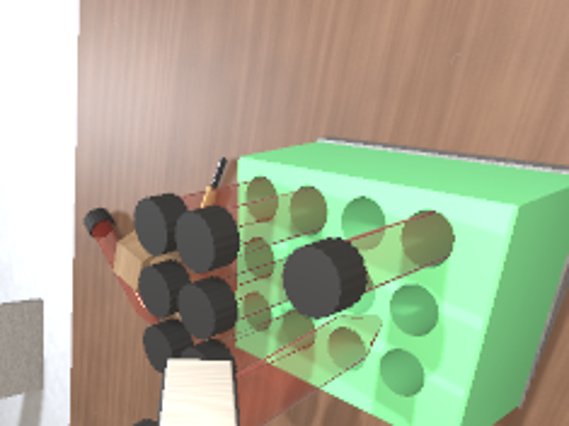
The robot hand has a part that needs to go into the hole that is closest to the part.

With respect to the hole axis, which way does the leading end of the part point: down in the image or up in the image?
Up
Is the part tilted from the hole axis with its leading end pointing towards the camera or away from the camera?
Towards
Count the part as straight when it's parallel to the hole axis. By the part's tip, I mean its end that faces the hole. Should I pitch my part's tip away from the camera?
Yes.
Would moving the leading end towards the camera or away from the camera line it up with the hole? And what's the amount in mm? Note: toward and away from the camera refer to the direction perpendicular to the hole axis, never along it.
Towards, 2.0 mm
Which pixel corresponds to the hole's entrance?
(413, 310)
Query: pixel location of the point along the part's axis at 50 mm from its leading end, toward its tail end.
(272, 385)
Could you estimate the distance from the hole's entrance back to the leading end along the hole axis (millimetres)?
16.8 mm
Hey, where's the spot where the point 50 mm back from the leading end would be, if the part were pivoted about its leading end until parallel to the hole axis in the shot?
(273, 370)
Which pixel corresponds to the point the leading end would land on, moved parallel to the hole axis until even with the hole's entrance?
(406, 307)
